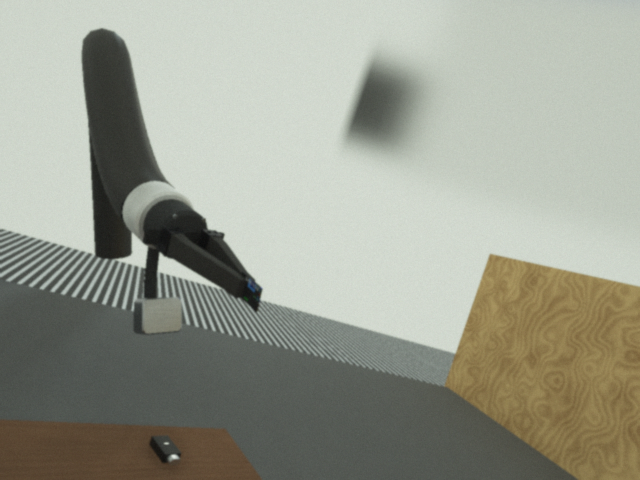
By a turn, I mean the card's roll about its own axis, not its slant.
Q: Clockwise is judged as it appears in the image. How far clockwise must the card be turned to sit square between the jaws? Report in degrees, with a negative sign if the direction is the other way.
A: 8
